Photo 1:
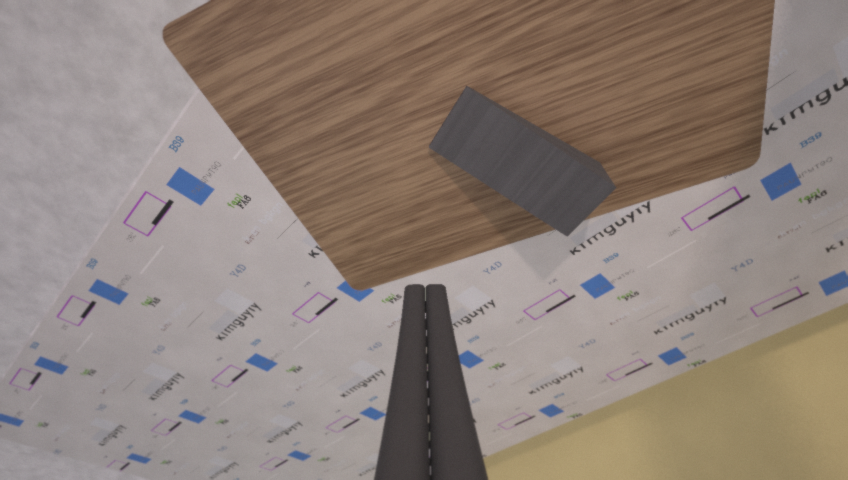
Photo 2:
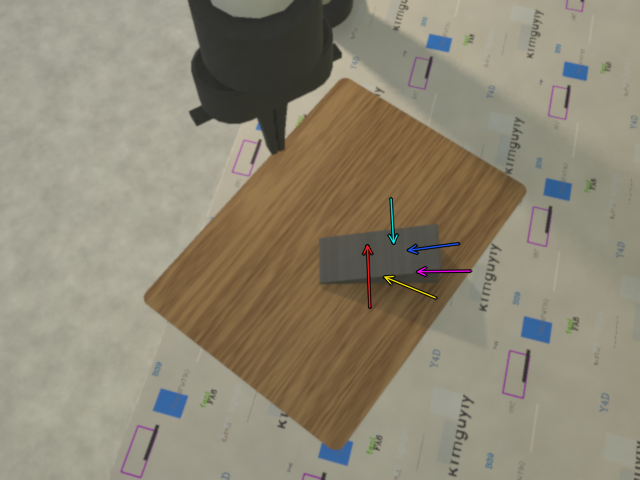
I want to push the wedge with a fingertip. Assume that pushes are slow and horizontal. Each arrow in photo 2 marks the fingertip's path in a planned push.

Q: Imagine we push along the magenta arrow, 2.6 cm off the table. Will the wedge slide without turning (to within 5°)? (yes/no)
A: no
